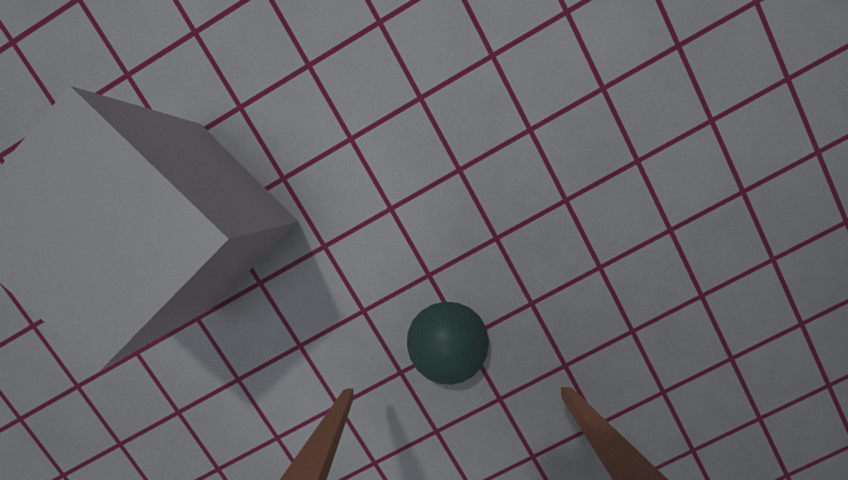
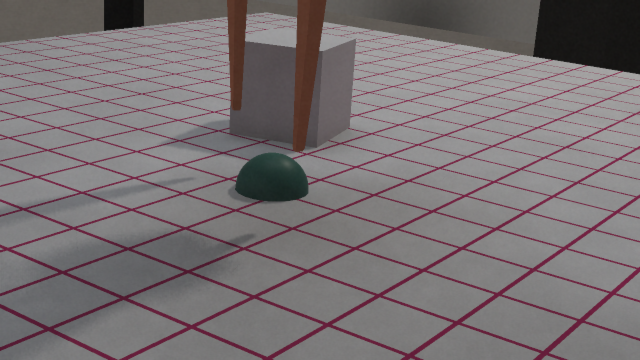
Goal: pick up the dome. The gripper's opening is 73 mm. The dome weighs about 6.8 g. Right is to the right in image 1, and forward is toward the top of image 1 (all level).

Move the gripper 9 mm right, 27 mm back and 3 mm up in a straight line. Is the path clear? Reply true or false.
true
